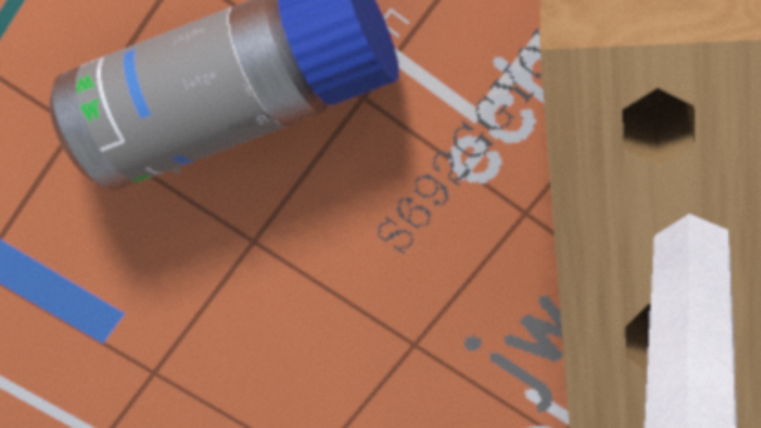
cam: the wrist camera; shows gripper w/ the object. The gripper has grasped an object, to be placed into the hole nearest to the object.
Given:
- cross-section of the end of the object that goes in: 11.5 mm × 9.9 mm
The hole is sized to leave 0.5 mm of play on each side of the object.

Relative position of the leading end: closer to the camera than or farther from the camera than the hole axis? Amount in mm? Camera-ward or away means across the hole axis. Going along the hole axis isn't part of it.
5.9 mm farther

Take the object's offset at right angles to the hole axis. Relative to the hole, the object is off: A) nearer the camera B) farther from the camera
B

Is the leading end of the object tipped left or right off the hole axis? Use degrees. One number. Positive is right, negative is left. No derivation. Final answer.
5

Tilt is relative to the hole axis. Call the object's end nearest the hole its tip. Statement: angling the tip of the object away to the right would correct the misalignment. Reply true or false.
false

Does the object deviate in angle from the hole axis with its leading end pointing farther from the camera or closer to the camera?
closer

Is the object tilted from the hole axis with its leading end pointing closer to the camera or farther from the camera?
closer

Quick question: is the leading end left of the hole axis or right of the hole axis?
right

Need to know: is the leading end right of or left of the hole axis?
right

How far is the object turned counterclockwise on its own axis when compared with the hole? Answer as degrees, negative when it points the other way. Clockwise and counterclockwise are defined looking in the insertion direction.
4

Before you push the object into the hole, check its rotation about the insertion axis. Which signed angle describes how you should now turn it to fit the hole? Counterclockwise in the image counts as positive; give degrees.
-4°
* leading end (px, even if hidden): [693, 248]
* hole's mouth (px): [658, 127]
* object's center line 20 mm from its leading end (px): [692, 326]
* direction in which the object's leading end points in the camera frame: [0.00, -0.58, 0.81]
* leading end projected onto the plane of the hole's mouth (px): [676, 161]
